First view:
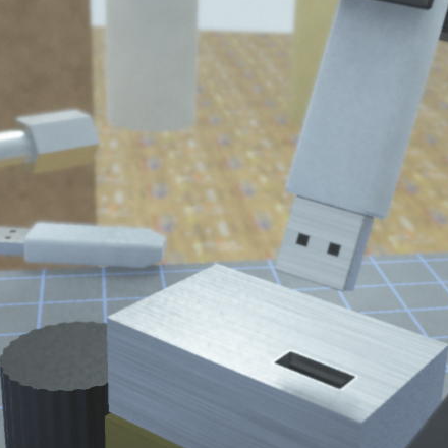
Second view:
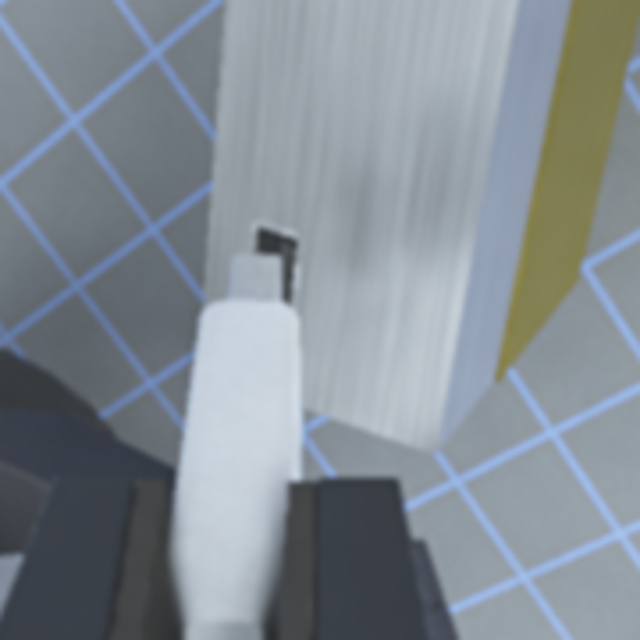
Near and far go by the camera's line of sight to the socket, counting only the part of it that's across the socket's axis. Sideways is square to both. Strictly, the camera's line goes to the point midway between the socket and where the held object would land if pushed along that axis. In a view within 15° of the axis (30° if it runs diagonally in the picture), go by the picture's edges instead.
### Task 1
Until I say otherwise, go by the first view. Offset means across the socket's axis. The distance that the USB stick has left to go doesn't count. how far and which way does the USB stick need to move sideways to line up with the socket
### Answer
1.1 mm right
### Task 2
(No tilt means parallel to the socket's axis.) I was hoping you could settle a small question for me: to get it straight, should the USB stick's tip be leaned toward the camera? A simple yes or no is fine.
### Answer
No
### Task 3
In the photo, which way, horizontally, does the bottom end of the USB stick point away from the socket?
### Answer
Left
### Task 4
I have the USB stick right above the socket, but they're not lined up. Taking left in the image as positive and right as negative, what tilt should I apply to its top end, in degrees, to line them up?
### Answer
12°
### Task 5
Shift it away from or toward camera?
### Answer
Toward
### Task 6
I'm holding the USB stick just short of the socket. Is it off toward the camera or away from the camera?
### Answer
It's off away from the camera.
